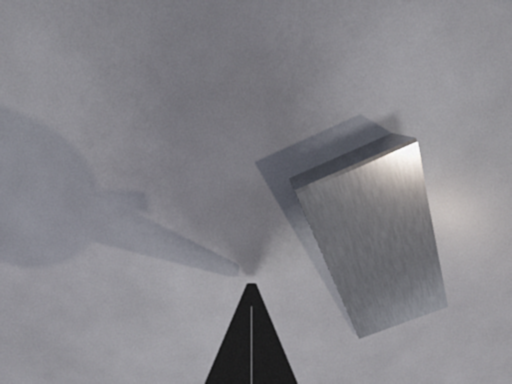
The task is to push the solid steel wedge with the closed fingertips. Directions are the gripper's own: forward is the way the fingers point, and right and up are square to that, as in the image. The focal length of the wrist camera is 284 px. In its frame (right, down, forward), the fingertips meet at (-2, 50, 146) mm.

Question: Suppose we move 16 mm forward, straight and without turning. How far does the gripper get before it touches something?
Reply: About 12 mm

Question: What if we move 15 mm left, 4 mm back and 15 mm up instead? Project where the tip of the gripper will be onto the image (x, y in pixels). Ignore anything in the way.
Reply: (219, 266)
